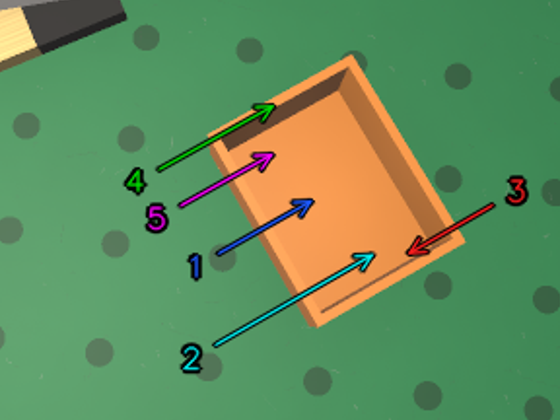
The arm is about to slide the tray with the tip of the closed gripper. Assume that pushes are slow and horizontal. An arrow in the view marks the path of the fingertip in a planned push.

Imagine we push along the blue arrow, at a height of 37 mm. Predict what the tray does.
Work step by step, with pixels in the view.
The push goes from (218, 253) to (310, 201).
In the view, it goes mostly right.
The center of mass is at (328, 196). Projected to the push's height, it's at (333, 189).
The push's line passes through the center of mass.
Pushing right, through the center of mass, slides it with almost no turn.
Answer: It slides along with almost no turn.
